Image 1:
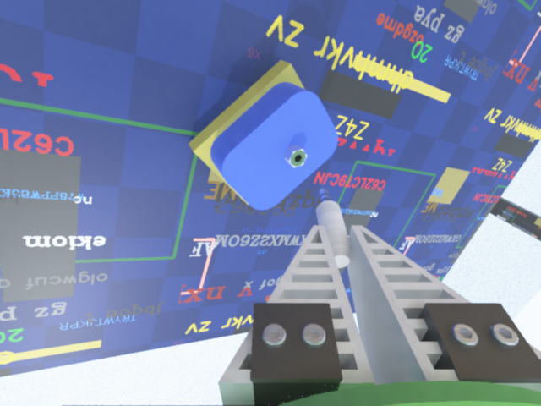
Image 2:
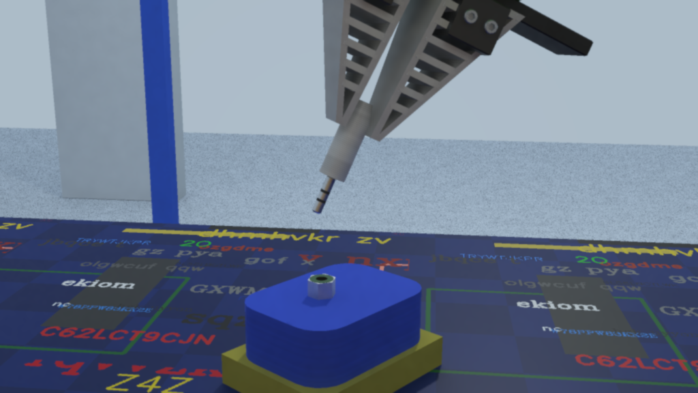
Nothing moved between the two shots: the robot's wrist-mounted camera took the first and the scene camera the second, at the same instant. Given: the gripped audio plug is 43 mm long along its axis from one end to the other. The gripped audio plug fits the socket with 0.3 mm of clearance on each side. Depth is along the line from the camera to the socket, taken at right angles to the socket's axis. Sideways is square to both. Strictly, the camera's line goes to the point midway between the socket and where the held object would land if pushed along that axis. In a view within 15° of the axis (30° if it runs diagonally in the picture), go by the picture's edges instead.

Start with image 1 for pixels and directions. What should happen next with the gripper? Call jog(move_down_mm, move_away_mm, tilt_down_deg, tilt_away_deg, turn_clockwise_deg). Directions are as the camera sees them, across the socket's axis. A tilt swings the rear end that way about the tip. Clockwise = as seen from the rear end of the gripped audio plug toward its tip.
jog(-4.1, -5.0, -19, 16, 0)
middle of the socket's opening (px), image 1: (298, 158)
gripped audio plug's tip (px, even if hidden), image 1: (323, 190)
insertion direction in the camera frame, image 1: [-0.42, -0.51, 0.75]
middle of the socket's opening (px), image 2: (321, 278)
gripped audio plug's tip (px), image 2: (316, 212)
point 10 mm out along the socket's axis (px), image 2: (321, 252)
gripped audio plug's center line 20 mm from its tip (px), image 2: (338, 161)
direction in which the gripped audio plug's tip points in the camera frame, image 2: [-0.40, 0.91, 0.08]
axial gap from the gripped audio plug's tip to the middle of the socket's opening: 22.7 mm
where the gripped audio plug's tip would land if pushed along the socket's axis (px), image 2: (316, 272)
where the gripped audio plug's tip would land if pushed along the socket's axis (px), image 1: (298, 169)
